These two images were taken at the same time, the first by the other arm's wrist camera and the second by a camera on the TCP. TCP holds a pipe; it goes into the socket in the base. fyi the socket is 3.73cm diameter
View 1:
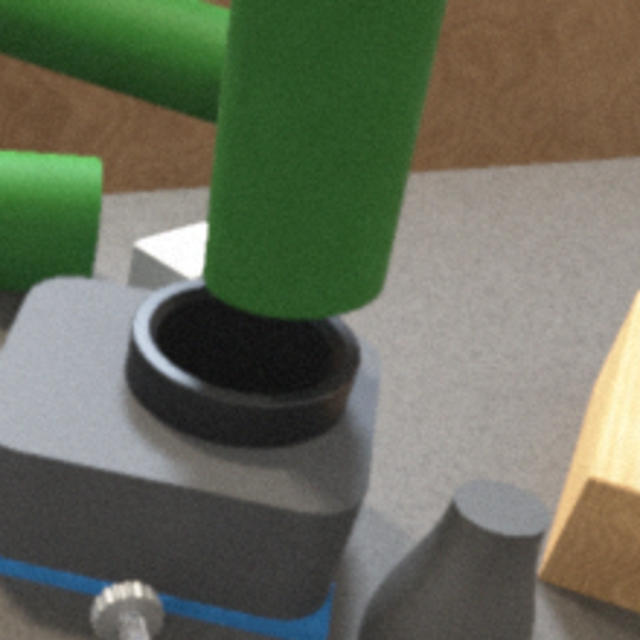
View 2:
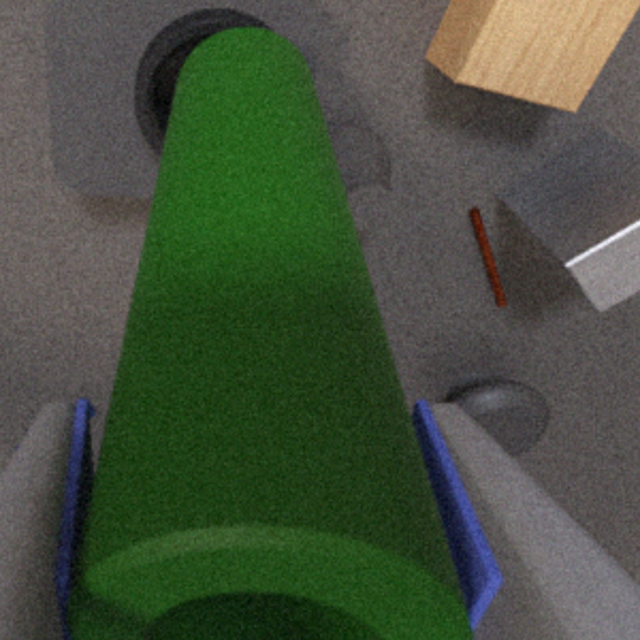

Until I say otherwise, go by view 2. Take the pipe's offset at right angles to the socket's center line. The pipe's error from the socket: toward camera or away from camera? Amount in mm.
Toward camera, 5.3 mm.

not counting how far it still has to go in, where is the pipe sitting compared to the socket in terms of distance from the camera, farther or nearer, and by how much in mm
nearer, 5.3 mm

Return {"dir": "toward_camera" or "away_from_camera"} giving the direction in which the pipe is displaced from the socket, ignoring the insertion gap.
{"dir": "toward_camera"}

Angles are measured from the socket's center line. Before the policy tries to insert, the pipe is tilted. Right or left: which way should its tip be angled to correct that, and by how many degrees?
Left, 5 degrees

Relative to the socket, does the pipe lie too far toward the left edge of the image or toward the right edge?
It lies too far toward the right edge.

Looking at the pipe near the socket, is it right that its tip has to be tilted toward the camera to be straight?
Yes
